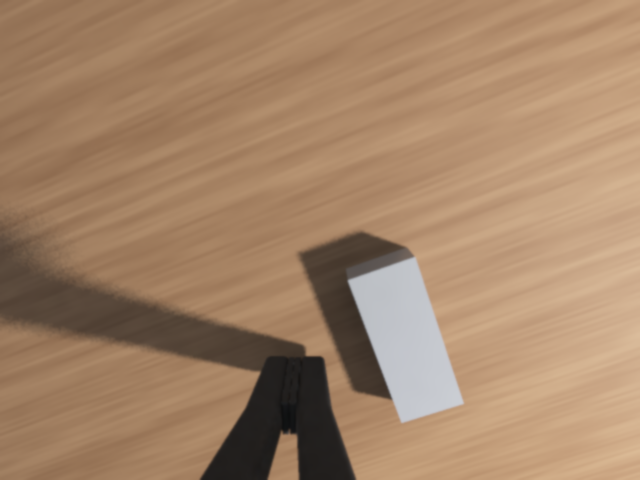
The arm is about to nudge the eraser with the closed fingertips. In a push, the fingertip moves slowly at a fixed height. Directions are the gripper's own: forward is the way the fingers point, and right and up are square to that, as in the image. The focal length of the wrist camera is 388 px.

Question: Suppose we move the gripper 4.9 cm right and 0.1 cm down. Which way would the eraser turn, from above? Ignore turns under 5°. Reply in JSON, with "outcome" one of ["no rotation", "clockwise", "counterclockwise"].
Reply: {"outcome": "counterclockwise"}

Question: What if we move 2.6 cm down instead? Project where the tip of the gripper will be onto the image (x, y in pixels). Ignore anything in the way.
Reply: [297, 440]

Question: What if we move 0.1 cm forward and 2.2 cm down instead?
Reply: [297, 426]

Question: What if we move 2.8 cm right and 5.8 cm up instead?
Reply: [386, 189]

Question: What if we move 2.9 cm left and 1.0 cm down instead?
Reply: [208, 398]
